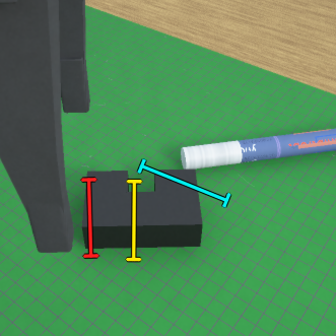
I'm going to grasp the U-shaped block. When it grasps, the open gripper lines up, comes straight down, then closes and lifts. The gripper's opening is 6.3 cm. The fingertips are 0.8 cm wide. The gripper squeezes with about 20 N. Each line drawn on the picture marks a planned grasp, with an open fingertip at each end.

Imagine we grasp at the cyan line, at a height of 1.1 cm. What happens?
It slips out as the fingers close.
